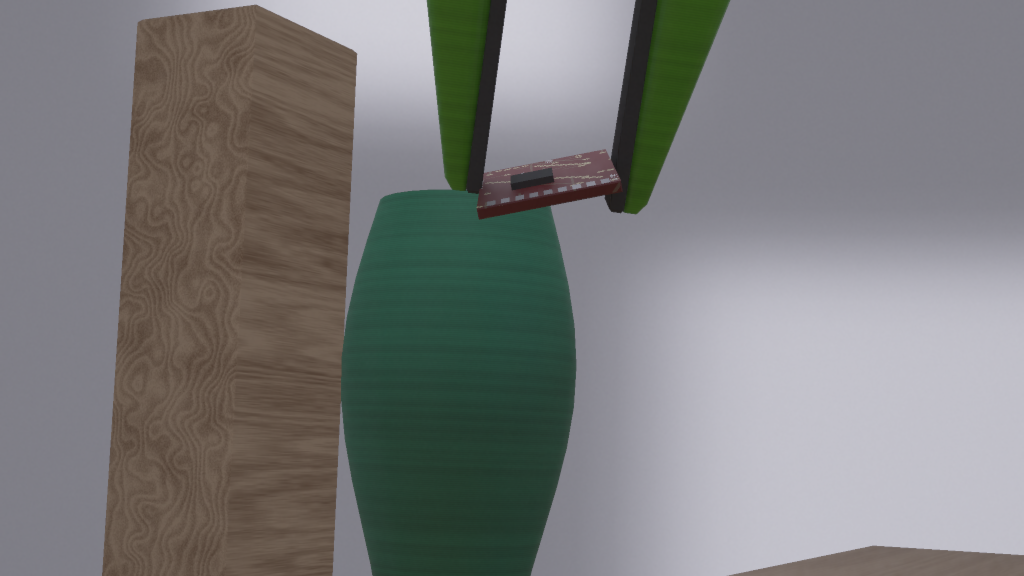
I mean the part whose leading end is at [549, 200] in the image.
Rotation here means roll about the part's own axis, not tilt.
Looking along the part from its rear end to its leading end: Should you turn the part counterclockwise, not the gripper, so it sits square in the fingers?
yes
